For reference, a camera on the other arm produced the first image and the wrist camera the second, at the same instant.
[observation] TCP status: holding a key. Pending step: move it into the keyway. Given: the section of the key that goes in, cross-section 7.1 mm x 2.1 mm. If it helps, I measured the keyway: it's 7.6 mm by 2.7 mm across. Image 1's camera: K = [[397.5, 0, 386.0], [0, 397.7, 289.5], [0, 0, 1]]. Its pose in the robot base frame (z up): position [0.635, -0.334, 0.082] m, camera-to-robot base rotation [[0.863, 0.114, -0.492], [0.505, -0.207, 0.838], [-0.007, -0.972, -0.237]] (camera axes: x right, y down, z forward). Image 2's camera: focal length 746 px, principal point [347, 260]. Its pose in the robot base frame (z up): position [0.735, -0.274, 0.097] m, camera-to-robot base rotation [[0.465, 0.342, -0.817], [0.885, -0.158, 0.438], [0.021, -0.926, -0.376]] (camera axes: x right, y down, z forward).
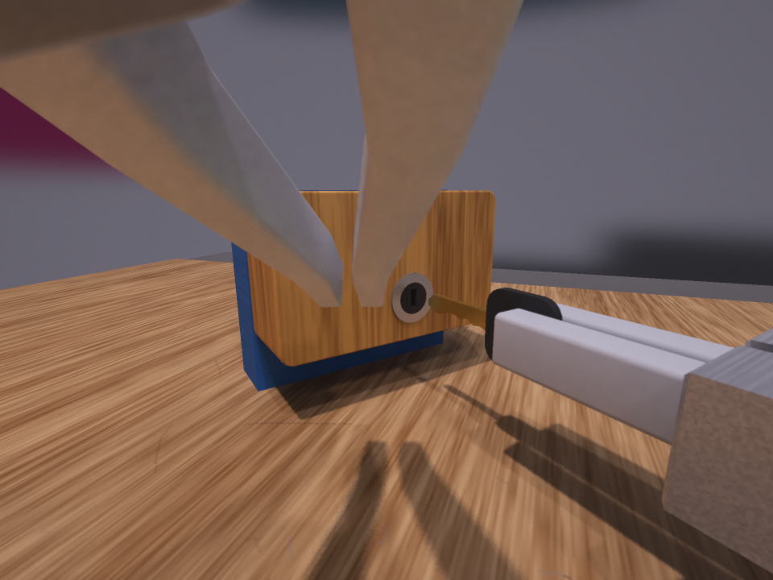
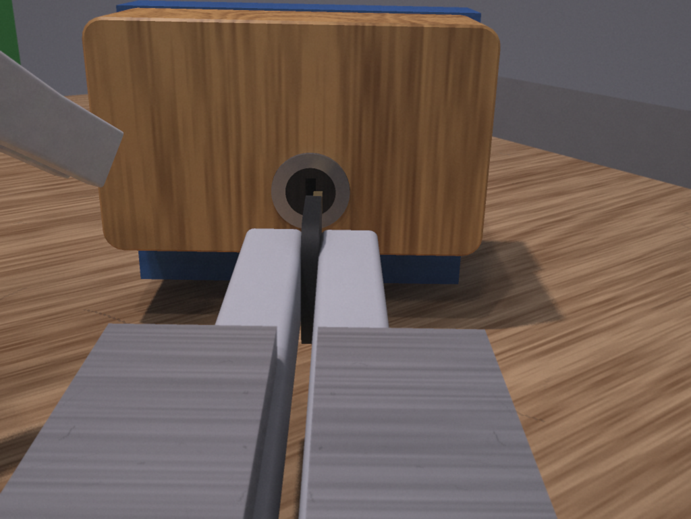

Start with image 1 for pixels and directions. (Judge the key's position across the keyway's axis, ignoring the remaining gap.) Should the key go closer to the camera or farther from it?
Closer
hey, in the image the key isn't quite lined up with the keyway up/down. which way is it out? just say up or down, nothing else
up
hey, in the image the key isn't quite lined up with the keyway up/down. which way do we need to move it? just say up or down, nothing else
down
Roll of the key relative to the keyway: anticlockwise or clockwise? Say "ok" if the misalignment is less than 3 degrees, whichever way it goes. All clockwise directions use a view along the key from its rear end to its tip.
ok
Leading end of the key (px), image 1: [430, 301]
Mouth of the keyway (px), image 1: [413, 298]
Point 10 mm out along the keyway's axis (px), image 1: [429, 303]
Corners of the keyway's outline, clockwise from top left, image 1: [411, 289], [416, 288], [416, 306], [410, 307]
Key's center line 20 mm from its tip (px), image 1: [466, 314]
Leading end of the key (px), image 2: [318, 201]
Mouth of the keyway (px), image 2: [310, 192]
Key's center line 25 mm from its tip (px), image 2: [315, 236]
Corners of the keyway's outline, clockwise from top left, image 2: [305, 178], [315, 178], [315, 206], [305, 206]
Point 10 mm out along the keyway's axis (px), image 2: [308, 204]
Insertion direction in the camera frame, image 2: [-0.01, -0.38, 0.93]
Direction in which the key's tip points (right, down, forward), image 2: [-0.01, -0.38, 0.93]
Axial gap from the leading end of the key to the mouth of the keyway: 8 mm
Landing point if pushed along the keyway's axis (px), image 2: [319, 192]
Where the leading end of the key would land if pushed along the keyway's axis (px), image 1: [418, 297]
